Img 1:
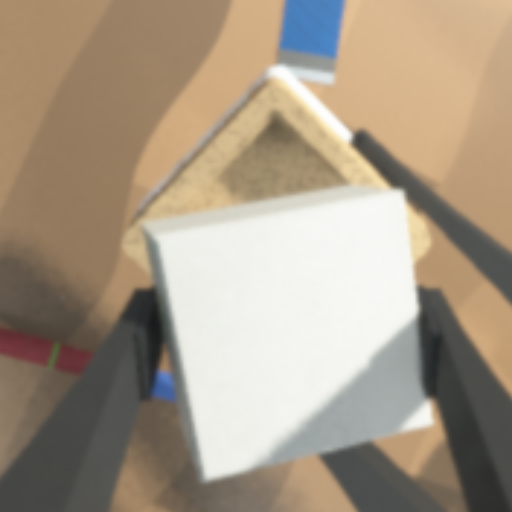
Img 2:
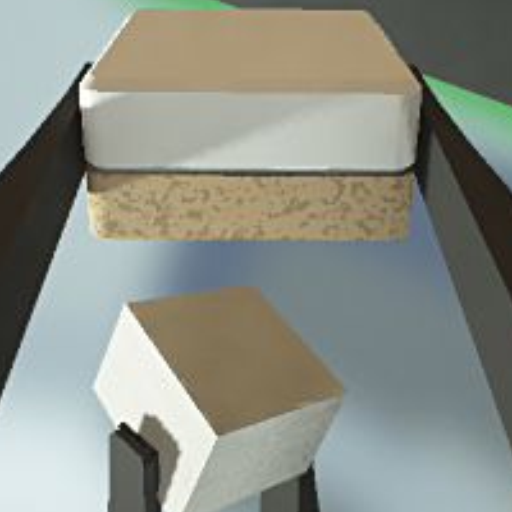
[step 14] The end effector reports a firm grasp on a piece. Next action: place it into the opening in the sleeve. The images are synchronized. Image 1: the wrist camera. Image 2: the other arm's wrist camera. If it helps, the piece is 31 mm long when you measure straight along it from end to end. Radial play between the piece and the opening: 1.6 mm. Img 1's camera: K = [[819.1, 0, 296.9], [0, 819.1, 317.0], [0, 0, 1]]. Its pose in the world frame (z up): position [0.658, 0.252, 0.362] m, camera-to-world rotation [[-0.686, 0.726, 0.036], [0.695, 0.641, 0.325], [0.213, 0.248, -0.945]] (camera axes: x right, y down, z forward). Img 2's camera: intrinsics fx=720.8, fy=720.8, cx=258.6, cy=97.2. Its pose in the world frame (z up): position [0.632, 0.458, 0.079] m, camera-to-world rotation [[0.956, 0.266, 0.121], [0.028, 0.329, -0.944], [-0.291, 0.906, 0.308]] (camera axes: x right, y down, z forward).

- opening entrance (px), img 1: (276, 243)
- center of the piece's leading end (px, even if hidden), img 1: (265, 307)
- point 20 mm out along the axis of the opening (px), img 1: (275, 271)
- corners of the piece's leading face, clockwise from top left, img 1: (145, 225), (346, 189), (373, 380), (185, 424)
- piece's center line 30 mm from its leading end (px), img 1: (301, 337)
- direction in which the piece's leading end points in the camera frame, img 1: [-0.25, -0.19, 0.95]
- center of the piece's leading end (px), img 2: (237, 345)
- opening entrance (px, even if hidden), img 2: (250, 169)
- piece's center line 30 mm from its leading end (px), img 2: (199, 430)
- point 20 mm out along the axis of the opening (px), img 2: (249, 246)
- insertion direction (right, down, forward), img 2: [0.01, -0.94, -0.33]
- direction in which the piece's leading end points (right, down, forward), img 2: [0.36, -0.88, -0.31]
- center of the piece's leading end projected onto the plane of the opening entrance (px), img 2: (238, 160)
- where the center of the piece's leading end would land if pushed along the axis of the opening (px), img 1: (270, 223)
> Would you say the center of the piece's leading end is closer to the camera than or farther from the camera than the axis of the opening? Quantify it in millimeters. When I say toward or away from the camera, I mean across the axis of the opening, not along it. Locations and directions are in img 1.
closer, 5.6 mm
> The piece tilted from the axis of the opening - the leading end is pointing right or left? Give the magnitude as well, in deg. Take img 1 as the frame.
left, 13°
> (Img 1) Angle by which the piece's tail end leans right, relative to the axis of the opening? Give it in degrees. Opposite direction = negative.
13
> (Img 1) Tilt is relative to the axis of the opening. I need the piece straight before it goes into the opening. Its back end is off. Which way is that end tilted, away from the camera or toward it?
Toward the camera.
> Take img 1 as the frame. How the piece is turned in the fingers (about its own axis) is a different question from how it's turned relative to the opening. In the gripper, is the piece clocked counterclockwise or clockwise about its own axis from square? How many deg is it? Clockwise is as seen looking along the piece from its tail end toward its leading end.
counterclockwise, 9°
